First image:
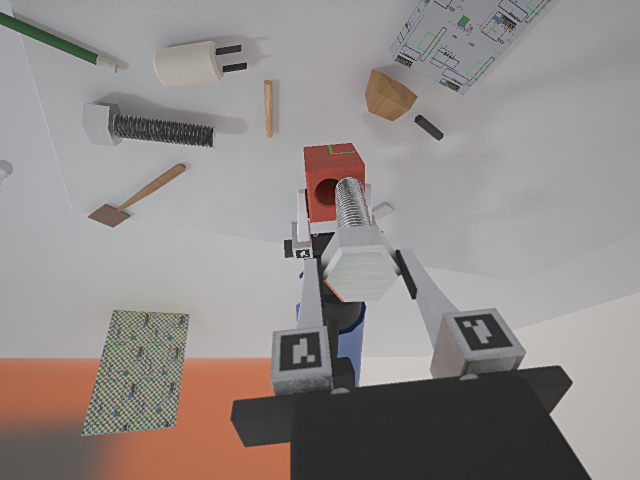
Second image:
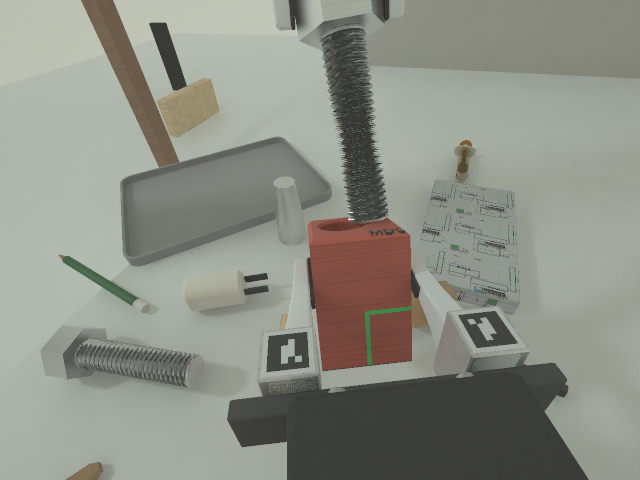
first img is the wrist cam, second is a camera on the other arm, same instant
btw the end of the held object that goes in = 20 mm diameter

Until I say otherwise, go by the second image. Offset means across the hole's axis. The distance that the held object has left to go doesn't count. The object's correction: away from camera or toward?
Toward the camera.
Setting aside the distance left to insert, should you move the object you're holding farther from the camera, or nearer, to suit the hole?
Nearer
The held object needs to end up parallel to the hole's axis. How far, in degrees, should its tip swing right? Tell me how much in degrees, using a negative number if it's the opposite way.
-5
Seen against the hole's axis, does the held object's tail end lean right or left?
left
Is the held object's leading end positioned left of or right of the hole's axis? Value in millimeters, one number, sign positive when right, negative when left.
13.1
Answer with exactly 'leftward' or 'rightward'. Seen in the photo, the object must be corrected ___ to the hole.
leftward
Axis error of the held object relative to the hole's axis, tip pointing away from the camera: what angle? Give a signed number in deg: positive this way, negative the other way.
1
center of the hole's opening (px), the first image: (330, 193)
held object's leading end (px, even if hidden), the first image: (349, 189)
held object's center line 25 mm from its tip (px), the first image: (351, 205)
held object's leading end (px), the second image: (368, 219)
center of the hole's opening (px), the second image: (341, 224)
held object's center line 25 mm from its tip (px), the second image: (361, 166)
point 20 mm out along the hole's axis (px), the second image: (338, 182)
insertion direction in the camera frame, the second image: [0.09, 0.96, 0.27]
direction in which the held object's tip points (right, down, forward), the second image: [0.18, 0.94, 0.28]
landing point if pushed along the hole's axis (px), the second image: (368, 221)
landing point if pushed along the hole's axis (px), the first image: (348, 189)
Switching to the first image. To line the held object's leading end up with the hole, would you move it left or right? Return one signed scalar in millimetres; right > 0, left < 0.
-13.5
